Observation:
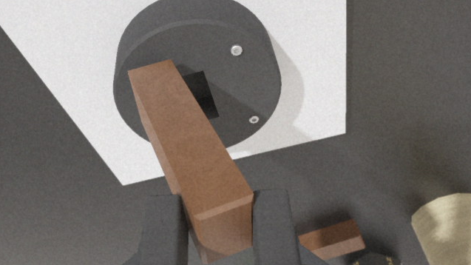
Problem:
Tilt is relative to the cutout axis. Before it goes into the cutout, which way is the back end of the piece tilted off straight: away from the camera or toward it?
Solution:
The back end is tilted 6° toward the camera.
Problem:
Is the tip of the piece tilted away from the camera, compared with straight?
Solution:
Yes
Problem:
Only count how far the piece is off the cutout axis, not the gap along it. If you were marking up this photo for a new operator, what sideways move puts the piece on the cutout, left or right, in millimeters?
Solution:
Right, 14 mm
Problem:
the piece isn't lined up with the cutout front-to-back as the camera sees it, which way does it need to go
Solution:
back, away from the camera
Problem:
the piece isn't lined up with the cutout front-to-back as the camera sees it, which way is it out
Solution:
forward, toward the camera
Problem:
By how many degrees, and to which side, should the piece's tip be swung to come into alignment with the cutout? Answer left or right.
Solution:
17 degrees, right
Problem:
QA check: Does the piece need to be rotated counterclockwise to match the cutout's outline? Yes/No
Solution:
Yes
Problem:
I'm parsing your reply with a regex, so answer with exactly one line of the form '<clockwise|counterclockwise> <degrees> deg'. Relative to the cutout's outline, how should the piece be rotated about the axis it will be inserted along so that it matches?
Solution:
counterclockwise 11 deg
